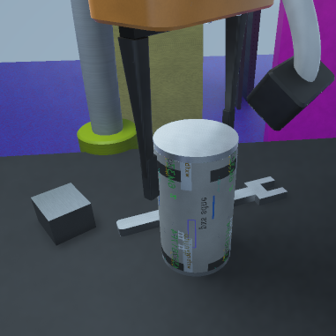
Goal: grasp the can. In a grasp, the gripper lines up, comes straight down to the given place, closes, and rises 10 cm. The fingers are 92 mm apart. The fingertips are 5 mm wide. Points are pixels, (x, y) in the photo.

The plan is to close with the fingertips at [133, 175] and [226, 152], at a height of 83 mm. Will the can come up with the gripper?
No.
